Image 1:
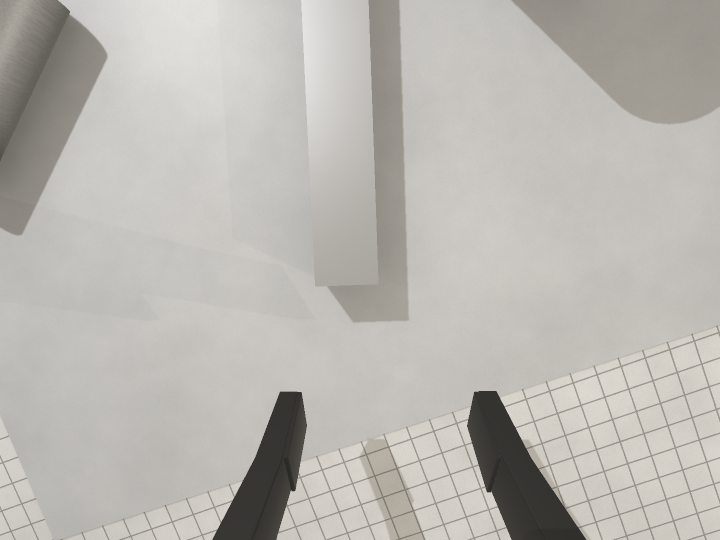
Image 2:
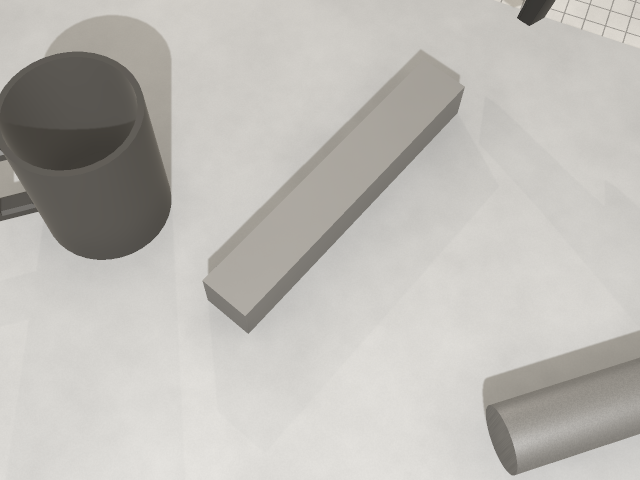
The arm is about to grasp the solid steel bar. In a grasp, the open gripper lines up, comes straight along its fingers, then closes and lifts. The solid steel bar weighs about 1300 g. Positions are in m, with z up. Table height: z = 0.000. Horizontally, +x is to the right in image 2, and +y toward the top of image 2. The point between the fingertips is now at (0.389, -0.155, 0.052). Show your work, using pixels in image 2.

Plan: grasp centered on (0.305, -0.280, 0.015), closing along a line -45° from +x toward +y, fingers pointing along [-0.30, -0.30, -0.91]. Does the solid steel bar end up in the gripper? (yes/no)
Open fingertips: (298, 154) and (383, 228)
Their height above the table: 0.015 m
Way in: clear.
The fingers overlap it by 0.019 m from their tips.
Width at the pads: 0.032 m
Once gripped, the pads press on it about 5° from head-on.
Weight: about 1300 g
Center of mass: (340, 189)
The pads can hold that.
Answer: yes
